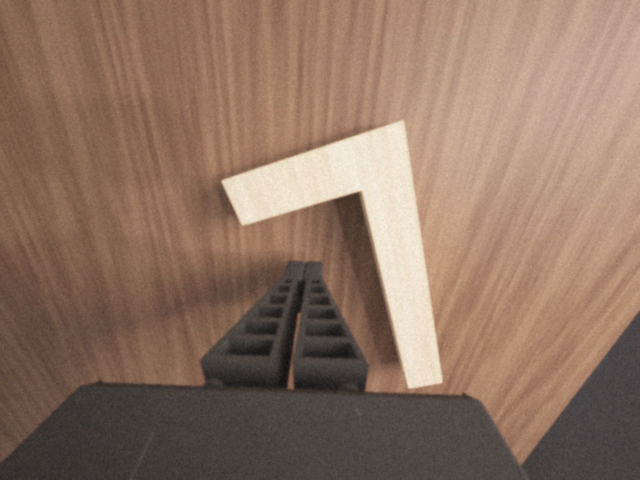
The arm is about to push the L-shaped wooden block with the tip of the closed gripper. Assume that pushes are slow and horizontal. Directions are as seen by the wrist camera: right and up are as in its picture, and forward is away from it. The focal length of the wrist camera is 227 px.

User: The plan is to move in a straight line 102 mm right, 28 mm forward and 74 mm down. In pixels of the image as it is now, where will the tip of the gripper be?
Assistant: (455, 376)

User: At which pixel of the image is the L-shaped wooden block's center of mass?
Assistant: (375, 255)

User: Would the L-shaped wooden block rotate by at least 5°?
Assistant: Yes.

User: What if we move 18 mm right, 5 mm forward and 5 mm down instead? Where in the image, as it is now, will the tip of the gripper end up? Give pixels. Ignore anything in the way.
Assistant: (335, 283)

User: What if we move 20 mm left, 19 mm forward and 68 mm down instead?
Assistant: (276, 376)

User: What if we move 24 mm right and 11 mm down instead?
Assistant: (348, 295)

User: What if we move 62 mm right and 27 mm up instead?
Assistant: (414, 229)
